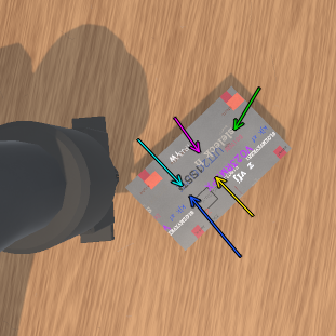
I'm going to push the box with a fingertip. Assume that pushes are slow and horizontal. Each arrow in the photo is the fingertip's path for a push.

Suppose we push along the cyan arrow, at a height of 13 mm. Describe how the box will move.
It slides, and turns counterclockwise by about 25° (seen from above).
